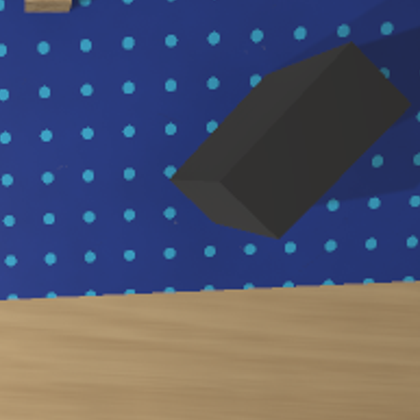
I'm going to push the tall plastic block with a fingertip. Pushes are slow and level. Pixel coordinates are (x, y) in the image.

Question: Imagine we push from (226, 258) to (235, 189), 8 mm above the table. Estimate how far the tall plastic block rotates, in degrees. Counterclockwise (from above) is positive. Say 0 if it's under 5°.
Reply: -10
